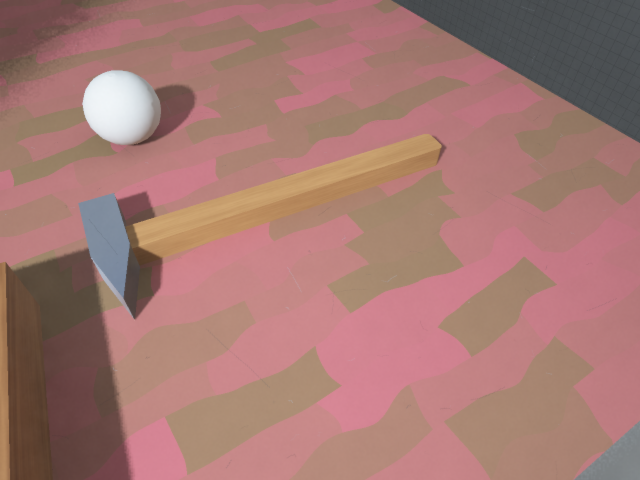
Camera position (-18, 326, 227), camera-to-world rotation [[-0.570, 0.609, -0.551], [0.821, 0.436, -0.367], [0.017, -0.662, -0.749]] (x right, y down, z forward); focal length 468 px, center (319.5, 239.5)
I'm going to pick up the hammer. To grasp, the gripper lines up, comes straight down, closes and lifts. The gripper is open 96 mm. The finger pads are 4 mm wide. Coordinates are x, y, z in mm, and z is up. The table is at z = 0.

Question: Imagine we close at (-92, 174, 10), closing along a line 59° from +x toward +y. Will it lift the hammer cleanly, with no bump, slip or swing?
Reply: No
